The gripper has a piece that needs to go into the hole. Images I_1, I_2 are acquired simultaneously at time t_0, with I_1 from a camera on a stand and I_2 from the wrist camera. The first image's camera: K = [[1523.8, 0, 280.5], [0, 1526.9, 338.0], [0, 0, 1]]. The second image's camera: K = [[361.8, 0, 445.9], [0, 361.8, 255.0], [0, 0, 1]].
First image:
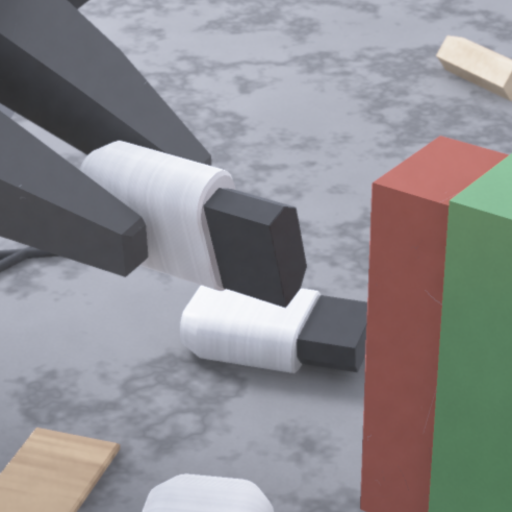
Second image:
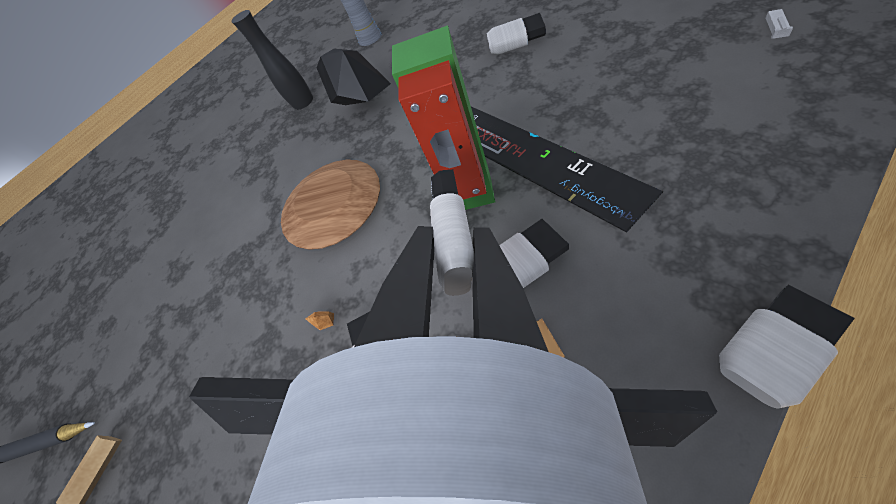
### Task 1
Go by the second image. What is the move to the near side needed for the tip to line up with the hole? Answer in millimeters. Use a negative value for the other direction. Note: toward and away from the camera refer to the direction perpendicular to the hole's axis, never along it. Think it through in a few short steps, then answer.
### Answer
The second image: tip at [442, 189], hole at [445, 151]
The first image: tip at [290, 252], hole at [401, 314]
Let g be the gap along the axis, d the offset away from the second image's camera, and s the offset to the right in the second image
s ≈ -3.2 mm
In the second image it looks 16.7 mm out along the axis: 0.67 g + 0.74 d + 0.01 s = 16.7
In the first image it looks 25.9 mm out along the axis: 0.91 g - 0.31 d + 0.28 s = 25.9
Solving: g = 28.4 mm, d = -3.1 mm
Answer: -3.1
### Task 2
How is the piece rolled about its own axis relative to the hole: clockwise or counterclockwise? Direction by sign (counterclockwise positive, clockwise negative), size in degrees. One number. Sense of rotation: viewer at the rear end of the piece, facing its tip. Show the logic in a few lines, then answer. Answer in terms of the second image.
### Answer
Across its tip, its midline runs from [431, 190] to [453, 188]
Matched to the hole, that would run from [432, 192] to [452, 185]
So it's rolled about 17° clockwise
Answer: -17
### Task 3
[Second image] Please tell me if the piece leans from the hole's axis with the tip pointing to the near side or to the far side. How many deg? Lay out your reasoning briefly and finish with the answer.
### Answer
If it were straight, the piece would be seen about 48° from end-on
It's seen about 47° from end-on
Its rear end leans 48 - 47 = 1° to the near side, so its tip points to the far side
Answer: 1° to the far side
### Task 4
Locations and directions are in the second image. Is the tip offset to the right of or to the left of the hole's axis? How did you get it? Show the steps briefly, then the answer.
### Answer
Tip at [442, 189], hole at [445, 151]
Gap along the axis ≈ 28.5 mm
Pushed straight in, it lands at [438, 146]
Its miss has a component of 6.2 px left
Scale that way ≈ 1.97 px/mm
Offset = 6.2 / 1.97 = 3.1 mm
Answer: left
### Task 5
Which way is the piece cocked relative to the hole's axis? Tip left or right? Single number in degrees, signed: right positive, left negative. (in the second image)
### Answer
-3
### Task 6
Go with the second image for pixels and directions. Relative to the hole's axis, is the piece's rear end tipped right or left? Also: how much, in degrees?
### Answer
3° right
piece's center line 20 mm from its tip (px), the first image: [210, 228]
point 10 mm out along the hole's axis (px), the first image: [359, 299]
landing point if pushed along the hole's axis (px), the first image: [408, 292]
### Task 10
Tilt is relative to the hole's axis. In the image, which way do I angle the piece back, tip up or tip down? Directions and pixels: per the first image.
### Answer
Tip down
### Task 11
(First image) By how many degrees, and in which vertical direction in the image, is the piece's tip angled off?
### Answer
2° up
